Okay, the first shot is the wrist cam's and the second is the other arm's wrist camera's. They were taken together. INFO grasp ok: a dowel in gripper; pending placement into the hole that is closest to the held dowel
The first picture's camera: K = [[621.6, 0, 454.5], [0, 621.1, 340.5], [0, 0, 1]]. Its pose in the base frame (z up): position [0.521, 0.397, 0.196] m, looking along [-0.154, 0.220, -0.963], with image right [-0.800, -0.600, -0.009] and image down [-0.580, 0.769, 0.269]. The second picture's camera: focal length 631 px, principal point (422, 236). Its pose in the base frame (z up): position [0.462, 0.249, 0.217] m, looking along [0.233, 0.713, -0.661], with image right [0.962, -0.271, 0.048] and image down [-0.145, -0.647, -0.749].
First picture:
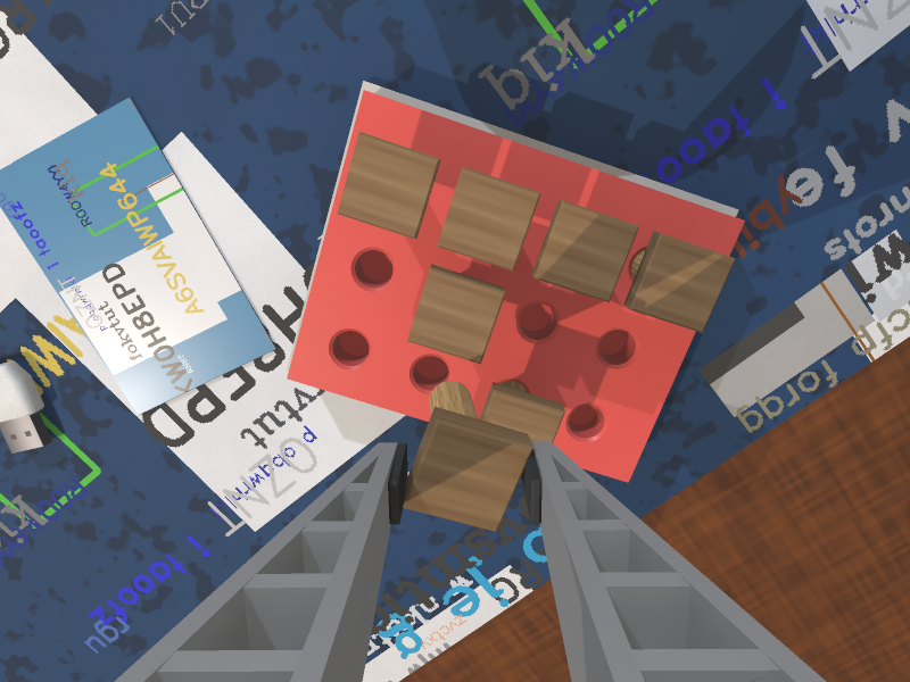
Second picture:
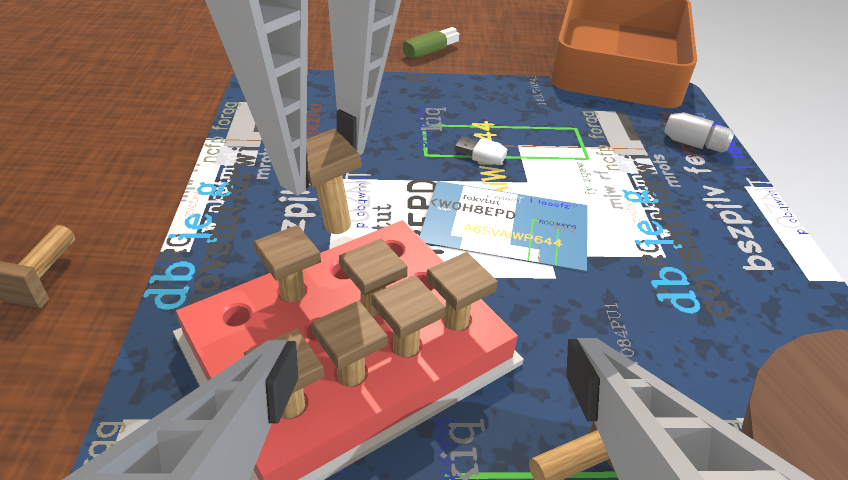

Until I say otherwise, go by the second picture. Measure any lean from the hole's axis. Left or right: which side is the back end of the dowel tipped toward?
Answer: Left

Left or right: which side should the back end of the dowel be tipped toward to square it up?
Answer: Right

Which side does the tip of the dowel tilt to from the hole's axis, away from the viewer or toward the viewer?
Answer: away

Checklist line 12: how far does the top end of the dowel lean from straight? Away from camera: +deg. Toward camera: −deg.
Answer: -3°

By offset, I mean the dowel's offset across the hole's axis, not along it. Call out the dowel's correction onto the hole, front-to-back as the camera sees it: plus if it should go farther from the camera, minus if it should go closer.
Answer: +7 mm

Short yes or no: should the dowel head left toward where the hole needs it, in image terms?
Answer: No

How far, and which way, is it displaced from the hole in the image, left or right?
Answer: 2 mm left

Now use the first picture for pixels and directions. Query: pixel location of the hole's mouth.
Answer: (430, 374)

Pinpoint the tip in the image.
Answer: (450, 400)

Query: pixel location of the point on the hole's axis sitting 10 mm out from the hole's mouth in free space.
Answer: (429, 385)

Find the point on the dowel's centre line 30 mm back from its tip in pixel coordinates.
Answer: (463, 458)

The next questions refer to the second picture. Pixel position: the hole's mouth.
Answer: (343, 269)

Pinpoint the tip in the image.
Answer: (338, 225)

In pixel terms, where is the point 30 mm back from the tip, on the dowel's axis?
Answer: (326, 166)

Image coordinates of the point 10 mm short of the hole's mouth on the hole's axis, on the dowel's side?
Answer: (343, 252)

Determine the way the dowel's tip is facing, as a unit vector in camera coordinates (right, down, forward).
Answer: [0.05, 0.71, 0.70]

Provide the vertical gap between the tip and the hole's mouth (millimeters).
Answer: 32 mm

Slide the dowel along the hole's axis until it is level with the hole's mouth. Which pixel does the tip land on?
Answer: (341, 281)

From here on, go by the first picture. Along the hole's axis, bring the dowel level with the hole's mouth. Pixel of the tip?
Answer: (451, 361)
